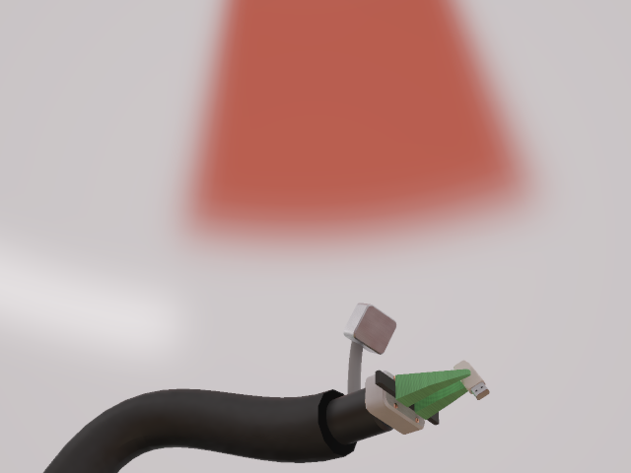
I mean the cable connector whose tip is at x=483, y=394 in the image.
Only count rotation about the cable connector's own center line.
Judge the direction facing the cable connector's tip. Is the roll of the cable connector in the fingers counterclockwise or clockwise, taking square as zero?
clockwise
